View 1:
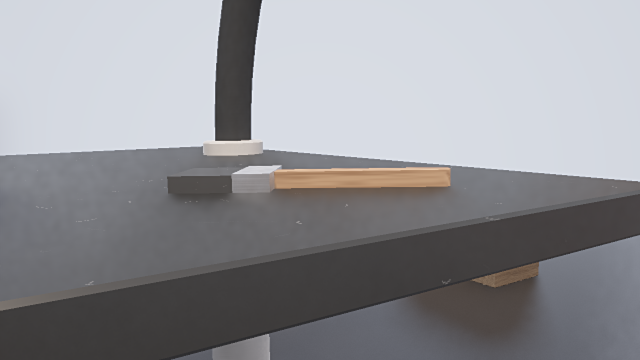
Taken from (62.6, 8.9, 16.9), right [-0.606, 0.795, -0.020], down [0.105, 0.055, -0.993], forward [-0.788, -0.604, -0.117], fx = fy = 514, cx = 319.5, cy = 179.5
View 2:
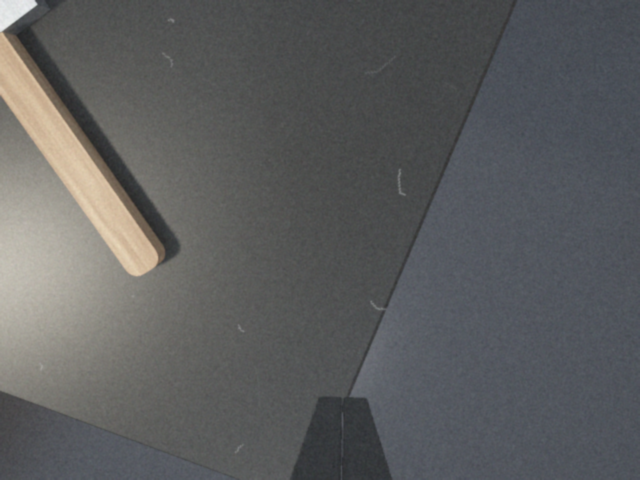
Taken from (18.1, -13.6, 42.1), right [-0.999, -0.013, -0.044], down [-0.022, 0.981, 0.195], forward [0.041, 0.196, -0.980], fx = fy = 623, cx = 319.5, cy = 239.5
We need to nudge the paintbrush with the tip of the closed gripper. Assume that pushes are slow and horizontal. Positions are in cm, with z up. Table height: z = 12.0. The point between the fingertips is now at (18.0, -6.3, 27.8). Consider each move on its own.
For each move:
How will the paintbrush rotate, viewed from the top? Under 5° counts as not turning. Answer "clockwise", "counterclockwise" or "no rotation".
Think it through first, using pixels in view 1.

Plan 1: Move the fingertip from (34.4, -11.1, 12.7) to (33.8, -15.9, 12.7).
Center of mass: (277, 178)
Path: (338, 181) to (290, 176)
Looking along the push, its line passes 0.8 cm right of the center of mass.
Pushing on the right turns it counterclockwise.
Answer: counterclockwise

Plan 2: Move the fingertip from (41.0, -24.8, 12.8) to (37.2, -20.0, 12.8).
Center of mass: (277, 178)
Path: (134, 179) to (218, 177)
The line of the push goes through the center of mass.
That leaves almost no lever to turn it.
Answer: no rotation

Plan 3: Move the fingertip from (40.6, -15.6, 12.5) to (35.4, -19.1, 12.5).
Center of mass: (277, 178)
Path: (223, 191) to (244, 180)
Looking along the push, its line passes 2.7 cm left of the center of mass.
Pushing on the left turns it clockwise.
Answer: clockwise

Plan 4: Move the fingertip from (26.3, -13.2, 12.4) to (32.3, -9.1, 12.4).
Center of mass: (277, 178)
Path: (375, 172) to (379, 183)
Looking along the push, its line passes 7.4 cm left of the center of mass.
Pushing on the left turns it clockwise.
Answer: clockwise

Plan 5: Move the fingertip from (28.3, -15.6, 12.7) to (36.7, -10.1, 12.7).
Center of mass: (277, 178)
Path: (336, 170) to (331, 186)
Looking along the push, its line passes 4.2 cm left of the center of mass.
Pushing on the left turns it clockwise.
Answer: clockwise

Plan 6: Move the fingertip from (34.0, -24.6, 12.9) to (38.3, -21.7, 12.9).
Center of mass: (277, 178)
Path: (210, 169) to (191, 176)
Looking along the push, its line passes 6.4 cm right of the center of mass.
Pushing on the right turns it counterclockwise.
Answer: counterclockwise
